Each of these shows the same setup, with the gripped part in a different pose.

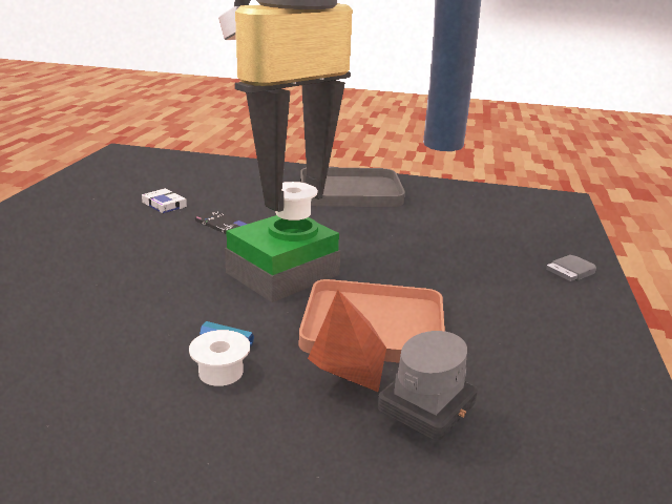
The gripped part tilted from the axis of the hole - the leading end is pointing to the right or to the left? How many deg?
0°
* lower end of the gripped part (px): (293, 213)
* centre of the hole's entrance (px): (293, 224)
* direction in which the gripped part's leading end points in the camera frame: [-0.04, 0.89, 0.45]

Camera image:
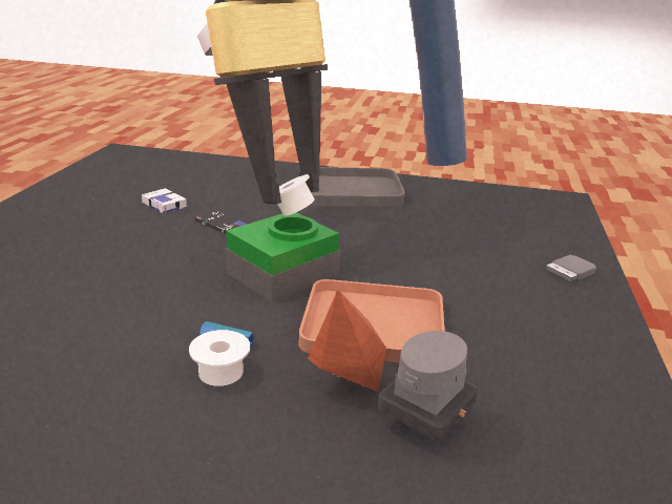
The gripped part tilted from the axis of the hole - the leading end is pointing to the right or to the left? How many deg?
29° right
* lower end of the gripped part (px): (299, 207)
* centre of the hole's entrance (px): (293, 224)
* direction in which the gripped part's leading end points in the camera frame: [0.45, 0.85, 0.28]

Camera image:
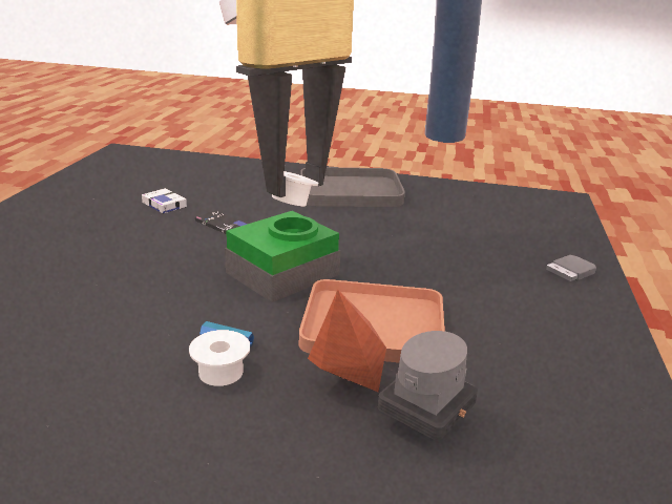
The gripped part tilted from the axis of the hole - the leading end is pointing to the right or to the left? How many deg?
14° left
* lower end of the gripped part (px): (288, 200)
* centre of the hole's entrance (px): (293, 224)
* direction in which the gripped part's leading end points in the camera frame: [-0.27, 0.94, 0.21]

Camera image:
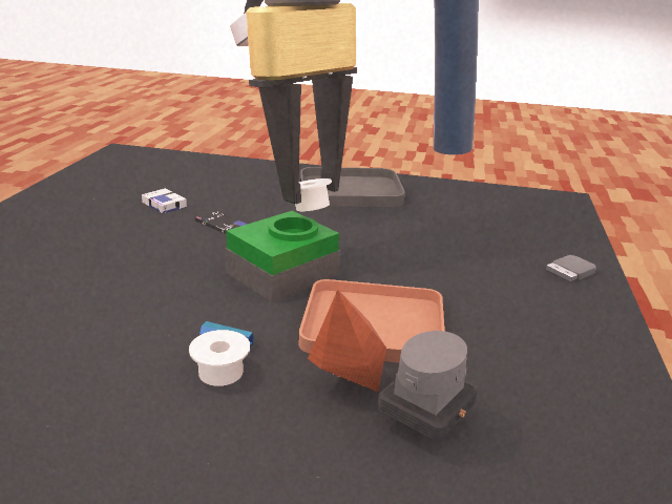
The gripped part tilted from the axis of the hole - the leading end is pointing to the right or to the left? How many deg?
11° right
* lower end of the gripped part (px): (312, 206)
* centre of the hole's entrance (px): (293, 224)
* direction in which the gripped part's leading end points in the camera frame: [0.16, 0.95, 0.27]

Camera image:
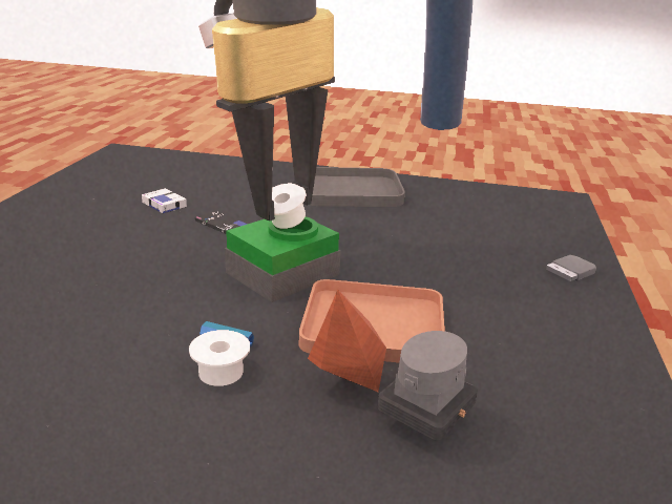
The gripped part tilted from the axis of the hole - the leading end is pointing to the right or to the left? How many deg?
15° right
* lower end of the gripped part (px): (288, 217)
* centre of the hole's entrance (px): (293, 224)
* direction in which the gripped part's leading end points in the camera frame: [0.21, 0.72, 0.66]

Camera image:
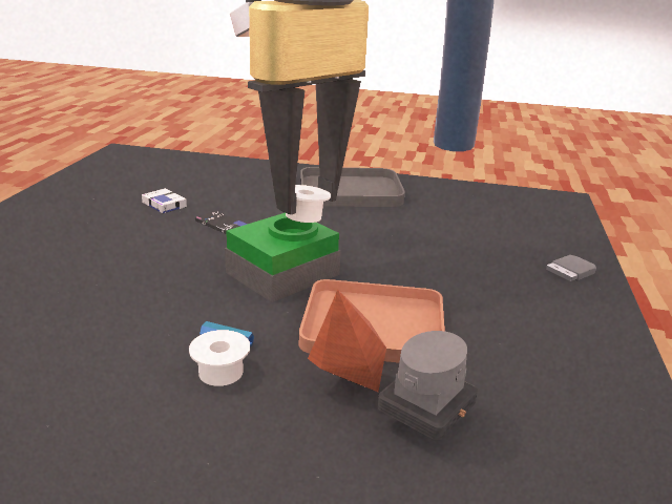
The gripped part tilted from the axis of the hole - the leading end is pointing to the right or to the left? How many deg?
5° left
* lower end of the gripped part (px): (303, 216)
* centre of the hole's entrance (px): (293, 224)
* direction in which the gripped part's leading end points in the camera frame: [-0.13, 0.92, 0.36]

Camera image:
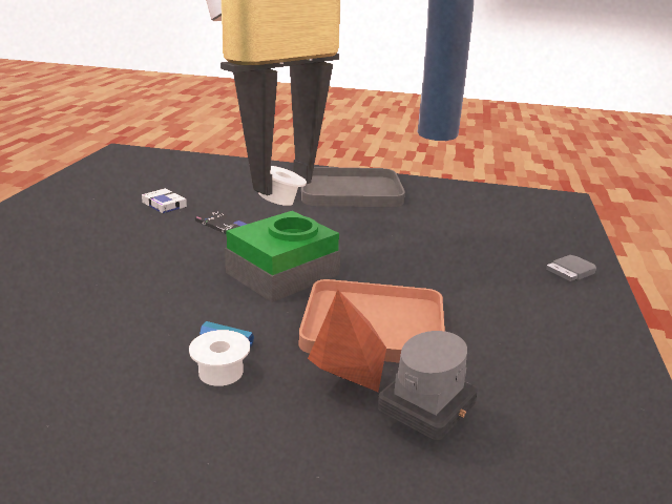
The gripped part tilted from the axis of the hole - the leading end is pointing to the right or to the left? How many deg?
17° left
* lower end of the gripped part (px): (275, 197)
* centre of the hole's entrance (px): (293, 224)
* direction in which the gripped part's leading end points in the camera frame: [-0.32, 0.88, 0.35]

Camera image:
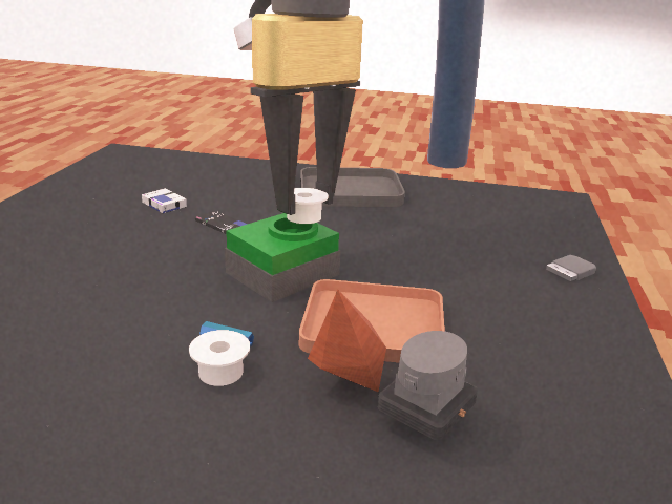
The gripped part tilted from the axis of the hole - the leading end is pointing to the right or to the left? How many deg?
0°
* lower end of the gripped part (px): (304, 217)
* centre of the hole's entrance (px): (293, 224)
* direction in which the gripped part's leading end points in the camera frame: [-0.04, 0.92, 0.40]
